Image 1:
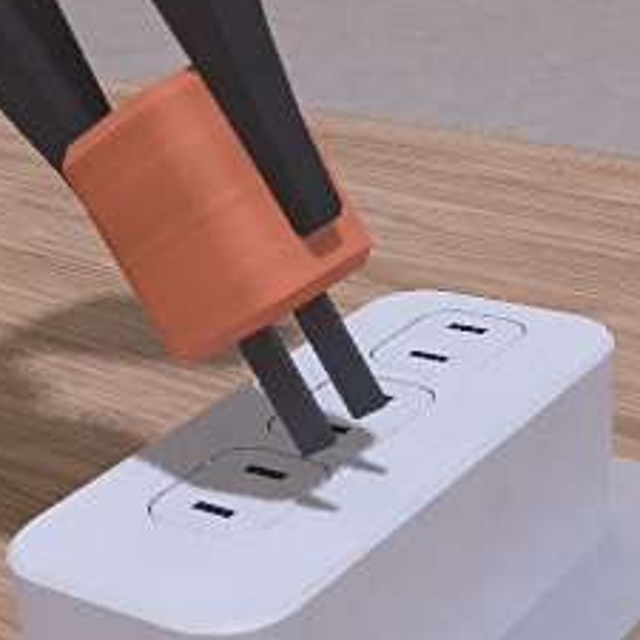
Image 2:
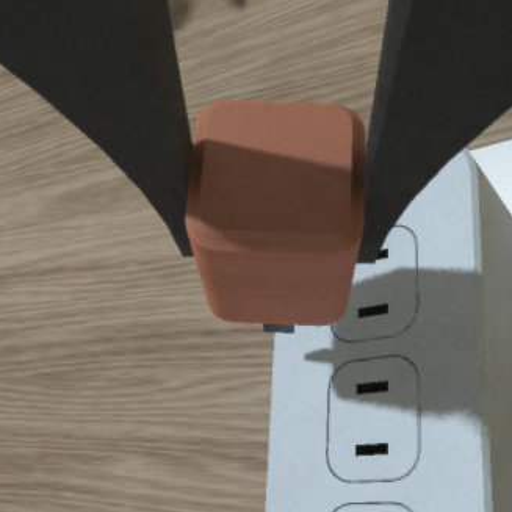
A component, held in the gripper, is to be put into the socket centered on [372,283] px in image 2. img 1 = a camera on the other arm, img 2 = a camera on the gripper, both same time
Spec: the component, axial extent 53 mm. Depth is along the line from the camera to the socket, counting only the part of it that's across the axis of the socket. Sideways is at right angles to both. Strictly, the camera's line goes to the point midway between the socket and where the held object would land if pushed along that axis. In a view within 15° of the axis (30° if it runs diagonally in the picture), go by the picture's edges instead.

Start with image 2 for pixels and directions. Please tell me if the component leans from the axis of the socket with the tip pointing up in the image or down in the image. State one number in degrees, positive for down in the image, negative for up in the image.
20
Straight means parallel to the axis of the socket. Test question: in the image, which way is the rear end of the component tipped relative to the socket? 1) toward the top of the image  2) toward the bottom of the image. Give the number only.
1
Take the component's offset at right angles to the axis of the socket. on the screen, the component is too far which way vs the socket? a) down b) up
a
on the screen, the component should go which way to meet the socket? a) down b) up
b
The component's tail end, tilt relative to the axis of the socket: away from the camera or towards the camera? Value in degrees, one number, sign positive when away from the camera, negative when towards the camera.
-25
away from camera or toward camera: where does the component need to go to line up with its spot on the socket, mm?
toward camera, 9 mm
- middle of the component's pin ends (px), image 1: (347, 431)
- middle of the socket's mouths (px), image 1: (240, 490)
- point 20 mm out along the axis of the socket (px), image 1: (226, 366)
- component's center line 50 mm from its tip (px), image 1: (165, 114)
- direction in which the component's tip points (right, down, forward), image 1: [0.50, 0.85, 0.17]
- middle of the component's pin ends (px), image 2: (280, 301)
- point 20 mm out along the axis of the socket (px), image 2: (327, 247)
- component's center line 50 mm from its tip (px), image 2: (277, 176)
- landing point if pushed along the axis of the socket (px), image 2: (306, 318)
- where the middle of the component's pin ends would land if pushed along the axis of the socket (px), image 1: (352, 499)
